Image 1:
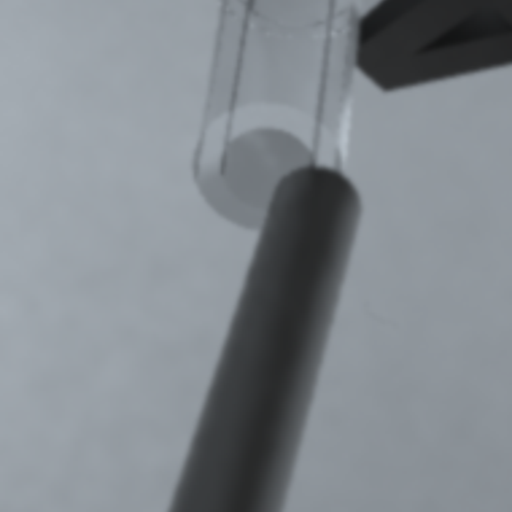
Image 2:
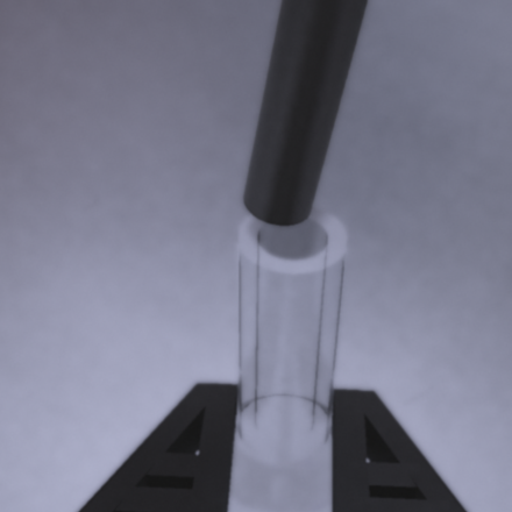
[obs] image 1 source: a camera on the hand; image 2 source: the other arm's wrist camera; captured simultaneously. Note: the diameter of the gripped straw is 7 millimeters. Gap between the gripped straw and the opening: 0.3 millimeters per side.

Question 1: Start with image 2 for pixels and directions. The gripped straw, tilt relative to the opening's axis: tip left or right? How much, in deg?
Left, 9°

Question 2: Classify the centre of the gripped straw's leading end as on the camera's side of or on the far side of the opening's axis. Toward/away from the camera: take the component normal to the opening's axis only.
Camera's side

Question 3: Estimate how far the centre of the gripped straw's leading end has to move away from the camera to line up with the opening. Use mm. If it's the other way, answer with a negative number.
+4.5

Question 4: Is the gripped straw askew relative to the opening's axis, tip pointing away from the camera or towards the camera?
Away

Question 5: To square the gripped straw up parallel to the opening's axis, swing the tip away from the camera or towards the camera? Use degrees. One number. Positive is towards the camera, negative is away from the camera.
+3

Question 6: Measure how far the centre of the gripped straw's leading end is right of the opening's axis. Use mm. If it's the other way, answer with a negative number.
-1.7
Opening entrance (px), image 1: x=268, y=169
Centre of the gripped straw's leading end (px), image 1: x=316, y=207
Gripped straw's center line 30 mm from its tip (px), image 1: x=256, y=411
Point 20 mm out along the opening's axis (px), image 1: x=246, y=325
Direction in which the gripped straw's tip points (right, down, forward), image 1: [0.18, -0.64, 0.75]
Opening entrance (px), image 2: x=292, y=237
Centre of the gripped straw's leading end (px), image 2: x=277, y=202
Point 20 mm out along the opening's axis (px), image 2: x=300, y=67
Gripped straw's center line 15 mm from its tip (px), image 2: x=308, y=71
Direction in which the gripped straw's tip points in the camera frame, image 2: [-0.19, 0.65, 0.73]
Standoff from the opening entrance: 7.9 mm
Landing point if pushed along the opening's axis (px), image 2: x=275, y=263
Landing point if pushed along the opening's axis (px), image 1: x=323, y=148

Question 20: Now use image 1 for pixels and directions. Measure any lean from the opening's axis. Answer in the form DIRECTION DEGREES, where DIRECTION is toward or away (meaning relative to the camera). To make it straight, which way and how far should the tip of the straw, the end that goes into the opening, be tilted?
toward 8

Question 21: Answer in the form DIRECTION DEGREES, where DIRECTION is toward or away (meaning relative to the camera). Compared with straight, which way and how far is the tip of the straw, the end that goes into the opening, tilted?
away 8

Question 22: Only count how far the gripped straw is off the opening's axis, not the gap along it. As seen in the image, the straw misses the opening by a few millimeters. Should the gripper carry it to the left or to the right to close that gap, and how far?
To the left, 4.1 mm

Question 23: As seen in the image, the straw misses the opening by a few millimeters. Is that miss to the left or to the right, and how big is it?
To the right, 4.1 mm
